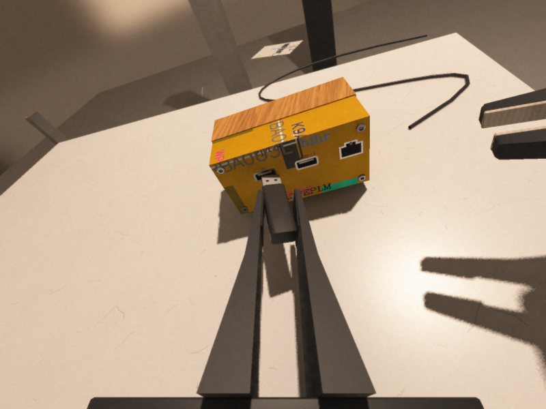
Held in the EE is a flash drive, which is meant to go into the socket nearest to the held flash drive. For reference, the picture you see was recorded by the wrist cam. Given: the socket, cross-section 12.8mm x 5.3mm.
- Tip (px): (270, 177)
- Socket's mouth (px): (265, 175)
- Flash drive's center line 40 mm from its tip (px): (281, 224)
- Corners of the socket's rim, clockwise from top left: (254, 174), (273, 169), (275, 175), (257, 180)
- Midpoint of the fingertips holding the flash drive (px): (278, 199)
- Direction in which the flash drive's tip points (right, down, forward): [-0.16, -0.71, 0.68]
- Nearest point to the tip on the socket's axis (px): (265, 177)
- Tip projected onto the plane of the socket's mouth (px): (269, 174)
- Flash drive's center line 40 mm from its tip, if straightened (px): (275, 225)
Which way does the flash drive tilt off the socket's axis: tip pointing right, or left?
Left
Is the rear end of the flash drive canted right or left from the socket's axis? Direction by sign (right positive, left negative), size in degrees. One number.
4.4
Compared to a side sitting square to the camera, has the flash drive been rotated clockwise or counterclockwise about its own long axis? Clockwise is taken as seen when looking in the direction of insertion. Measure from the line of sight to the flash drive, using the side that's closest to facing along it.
Clockwise
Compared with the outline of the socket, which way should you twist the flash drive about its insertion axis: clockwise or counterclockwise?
Twist it counterclockwise.
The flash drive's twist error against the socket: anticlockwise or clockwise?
The twist error is clockwise.
